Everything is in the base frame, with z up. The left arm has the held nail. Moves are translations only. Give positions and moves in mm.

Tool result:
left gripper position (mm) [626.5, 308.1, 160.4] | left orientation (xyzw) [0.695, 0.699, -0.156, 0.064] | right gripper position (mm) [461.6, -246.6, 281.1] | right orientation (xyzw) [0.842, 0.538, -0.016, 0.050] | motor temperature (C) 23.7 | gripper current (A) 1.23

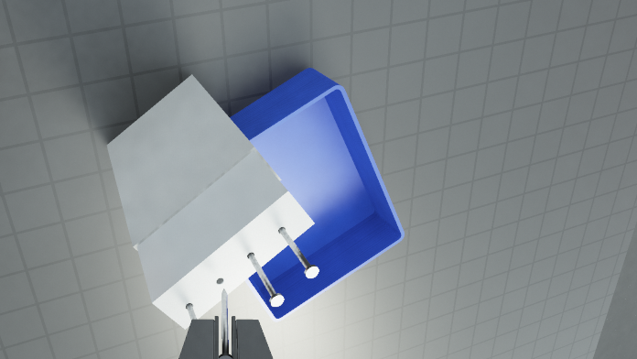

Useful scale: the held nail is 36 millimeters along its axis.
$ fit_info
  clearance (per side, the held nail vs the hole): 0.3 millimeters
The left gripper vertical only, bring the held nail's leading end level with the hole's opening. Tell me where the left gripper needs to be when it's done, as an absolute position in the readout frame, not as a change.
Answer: [626.5, 308.1, 156.4]
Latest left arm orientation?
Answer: [0.695, 0.699, -0.156, 0.064]
